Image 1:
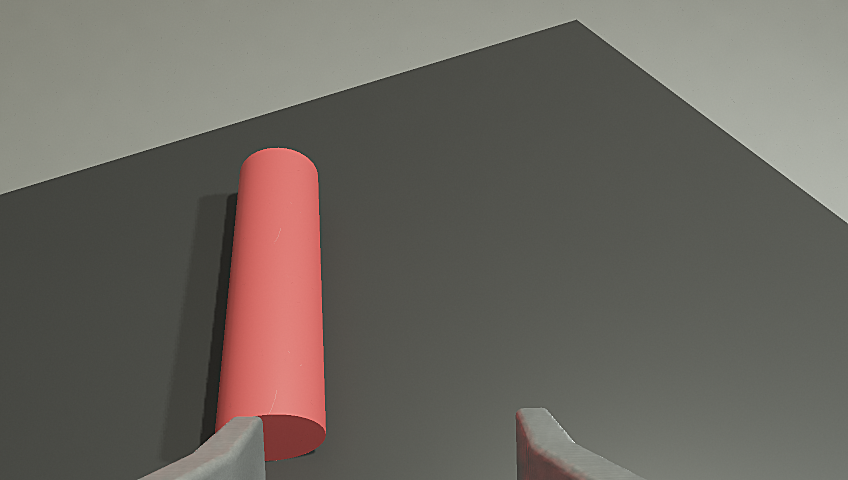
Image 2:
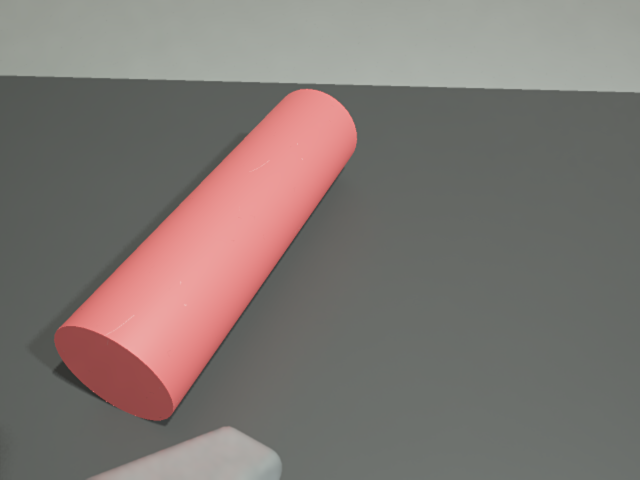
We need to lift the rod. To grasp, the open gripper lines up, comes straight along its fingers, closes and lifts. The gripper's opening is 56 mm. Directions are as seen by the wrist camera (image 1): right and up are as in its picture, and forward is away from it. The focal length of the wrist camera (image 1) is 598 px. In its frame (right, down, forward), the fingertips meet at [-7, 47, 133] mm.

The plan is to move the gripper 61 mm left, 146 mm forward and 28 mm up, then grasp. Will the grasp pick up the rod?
Yes.

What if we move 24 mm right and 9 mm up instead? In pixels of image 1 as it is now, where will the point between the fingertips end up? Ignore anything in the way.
[499, 411]

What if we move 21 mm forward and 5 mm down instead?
[394, 441]

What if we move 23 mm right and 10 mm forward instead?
[488, 437]

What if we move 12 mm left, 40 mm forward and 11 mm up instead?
[356, 366]

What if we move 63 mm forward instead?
[401, 385]

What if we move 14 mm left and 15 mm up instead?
[326, 384]

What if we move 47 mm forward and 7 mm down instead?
[399, 420]
